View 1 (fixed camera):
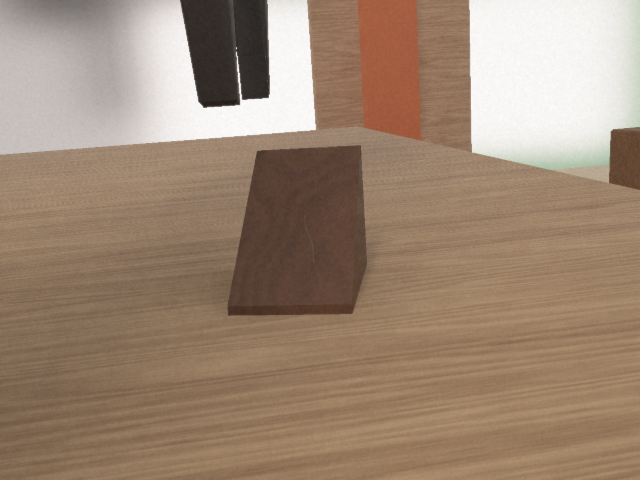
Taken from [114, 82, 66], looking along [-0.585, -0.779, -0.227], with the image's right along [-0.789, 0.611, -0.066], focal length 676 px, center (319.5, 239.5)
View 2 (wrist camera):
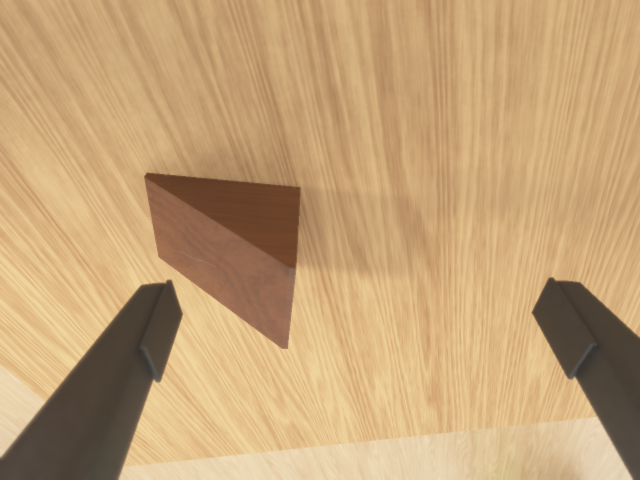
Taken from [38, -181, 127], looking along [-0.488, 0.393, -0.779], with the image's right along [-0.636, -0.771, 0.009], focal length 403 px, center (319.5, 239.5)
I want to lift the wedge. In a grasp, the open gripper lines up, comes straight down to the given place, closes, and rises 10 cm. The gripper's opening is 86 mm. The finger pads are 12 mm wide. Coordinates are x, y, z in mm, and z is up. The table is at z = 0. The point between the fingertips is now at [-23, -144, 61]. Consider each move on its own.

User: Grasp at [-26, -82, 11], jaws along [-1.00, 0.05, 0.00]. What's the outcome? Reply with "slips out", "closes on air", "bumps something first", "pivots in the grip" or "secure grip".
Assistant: slips out

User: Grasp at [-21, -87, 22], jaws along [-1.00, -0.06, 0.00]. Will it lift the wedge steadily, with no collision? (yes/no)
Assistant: no

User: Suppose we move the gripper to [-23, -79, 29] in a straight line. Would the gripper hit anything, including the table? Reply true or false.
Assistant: false
